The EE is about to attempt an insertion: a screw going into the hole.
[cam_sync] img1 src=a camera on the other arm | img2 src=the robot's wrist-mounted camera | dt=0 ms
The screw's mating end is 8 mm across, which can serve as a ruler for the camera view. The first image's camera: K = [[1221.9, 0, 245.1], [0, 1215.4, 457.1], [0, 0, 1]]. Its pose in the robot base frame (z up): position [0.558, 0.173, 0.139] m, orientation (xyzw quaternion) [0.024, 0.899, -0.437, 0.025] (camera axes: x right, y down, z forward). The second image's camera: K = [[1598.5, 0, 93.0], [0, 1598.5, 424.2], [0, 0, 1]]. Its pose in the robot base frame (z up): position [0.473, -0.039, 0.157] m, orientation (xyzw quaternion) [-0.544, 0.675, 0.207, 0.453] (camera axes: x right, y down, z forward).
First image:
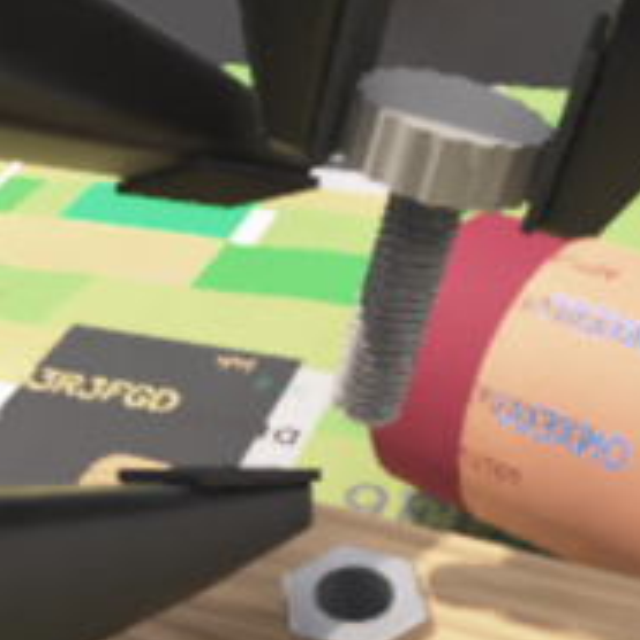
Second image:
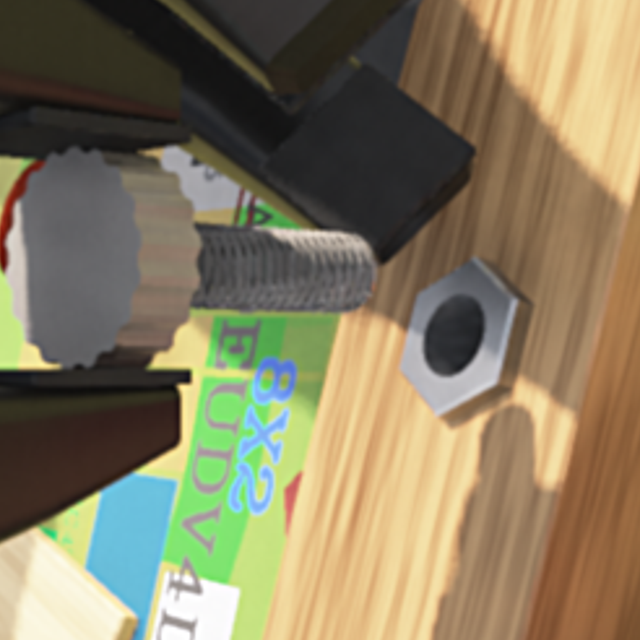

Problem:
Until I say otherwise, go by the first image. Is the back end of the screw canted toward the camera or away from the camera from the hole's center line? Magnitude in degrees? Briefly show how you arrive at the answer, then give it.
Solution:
If it were straight, the screw would be seen about 54° from end-on
It's seen about 59° from end-on
Its back end leans 59 - 54 = 5° away from the camera, so its tip points toward the camera
=> 5° away

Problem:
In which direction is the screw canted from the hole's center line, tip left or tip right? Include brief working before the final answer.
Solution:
Tip at x=363, y=407
30 mm back along its center line: x=441, y=151
If it were straight, that would be at x=361, y=152
The difference has a component of 81.5 px right
At about 10.61 px/mm, that's 81.5 / 10.61 = 7.7 mm
Its back end leans asin(7.7 / 30) = 15° that way, so its tip points left
=> left

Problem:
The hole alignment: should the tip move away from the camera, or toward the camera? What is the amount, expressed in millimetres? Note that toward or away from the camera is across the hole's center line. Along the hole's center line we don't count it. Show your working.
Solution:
The first image: tip at x=363, y=407, hole at x=354, y=593
The second image: tip at x=348, y=273, hole at x=453, y=335
Let g be the gap along the axis, d the offset away from the first image's camera, and s the offset to the right in the first image
s ≈ 1.3 mm
In the first image it looks 20.3 mm out along the axis: 0.71 g + 0.7 d = 20.3
In the second image it looks 11.6 mm out along the axis: 0.75 g - 0.57 d - 0.33 s = 11.6
Solving: g = 21.5 mm, d = 7.2 mm
=> 7.2 mm toward
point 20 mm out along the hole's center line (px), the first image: x=352, y=459
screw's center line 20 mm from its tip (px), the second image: x=197, y=265
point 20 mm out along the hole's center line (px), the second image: x=312, y=288
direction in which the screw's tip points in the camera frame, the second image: [0.79, -0.02, 0.62]
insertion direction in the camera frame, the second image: [0.84, 0.21, 0.50]
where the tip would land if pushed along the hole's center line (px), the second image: x=502, y=327
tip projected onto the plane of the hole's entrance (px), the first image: x=364, y=551
